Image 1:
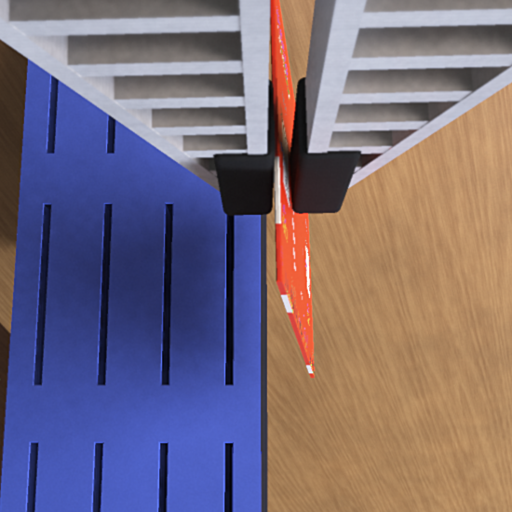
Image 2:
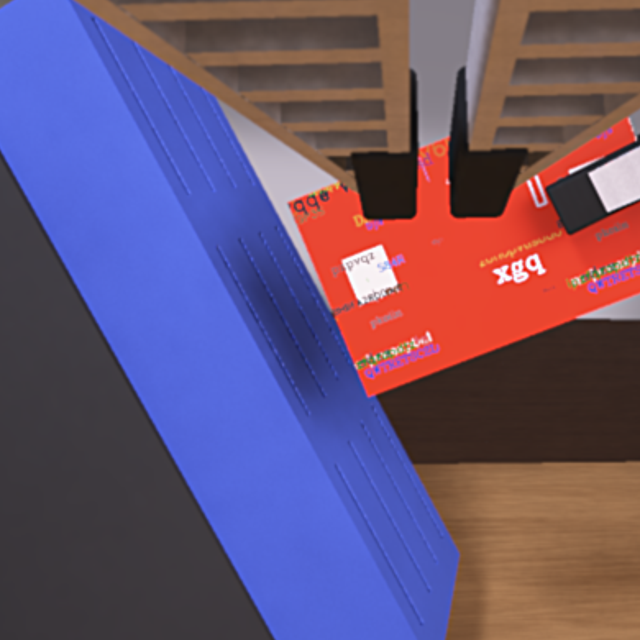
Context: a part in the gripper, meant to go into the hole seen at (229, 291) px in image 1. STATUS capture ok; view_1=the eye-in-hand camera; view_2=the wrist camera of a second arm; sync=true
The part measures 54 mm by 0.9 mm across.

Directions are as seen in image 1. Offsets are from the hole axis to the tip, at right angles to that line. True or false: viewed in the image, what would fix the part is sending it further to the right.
False

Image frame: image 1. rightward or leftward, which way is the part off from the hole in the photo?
rightward

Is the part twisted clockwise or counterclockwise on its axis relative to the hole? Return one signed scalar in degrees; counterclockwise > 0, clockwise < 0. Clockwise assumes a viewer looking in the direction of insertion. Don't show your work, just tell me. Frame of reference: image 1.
1

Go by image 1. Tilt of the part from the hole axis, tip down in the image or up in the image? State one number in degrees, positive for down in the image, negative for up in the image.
6

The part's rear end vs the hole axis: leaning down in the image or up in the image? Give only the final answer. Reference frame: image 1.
Up

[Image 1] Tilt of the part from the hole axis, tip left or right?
Right

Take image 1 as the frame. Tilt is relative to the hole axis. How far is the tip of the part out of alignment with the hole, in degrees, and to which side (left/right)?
7 degrees, right

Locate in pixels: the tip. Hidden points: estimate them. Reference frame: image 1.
(308, 275)

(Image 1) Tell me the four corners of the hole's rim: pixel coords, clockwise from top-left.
(226, 204), (233, 203), (232, 384), (225, 384)

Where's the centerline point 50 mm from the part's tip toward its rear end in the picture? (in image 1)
(293, 203)

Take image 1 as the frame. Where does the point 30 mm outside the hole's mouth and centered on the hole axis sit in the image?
(224, 272)

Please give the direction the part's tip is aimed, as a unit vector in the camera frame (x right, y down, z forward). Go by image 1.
[0.13, 0.29, 0.95]

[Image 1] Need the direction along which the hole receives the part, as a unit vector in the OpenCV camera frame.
[0.01, 0.20, 0.98]

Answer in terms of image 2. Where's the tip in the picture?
(328, 300)

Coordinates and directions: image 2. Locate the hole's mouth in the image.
(263, 331)

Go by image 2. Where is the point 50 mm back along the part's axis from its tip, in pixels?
(512, 228)

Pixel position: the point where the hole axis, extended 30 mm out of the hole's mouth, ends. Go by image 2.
(353, 285)

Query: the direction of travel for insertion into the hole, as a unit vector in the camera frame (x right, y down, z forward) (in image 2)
[-0.87, 0.44, 0.21]

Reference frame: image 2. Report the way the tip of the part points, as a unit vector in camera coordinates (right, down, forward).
[-0.93, 0.36, 0.09]

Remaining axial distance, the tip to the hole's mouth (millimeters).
28.3 mm

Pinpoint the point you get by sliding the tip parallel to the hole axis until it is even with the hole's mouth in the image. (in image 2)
(236, 347)

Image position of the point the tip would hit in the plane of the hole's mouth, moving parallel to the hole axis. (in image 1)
(303, 294)

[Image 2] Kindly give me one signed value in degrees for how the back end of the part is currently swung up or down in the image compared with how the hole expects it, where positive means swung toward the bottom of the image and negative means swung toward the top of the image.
+5°

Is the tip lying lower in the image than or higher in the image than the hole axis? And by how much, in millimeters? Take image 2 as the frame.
Lower, 0.6 mm

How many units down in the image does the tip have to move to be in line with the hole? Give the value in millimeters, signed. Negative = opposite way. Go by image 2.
-0.6
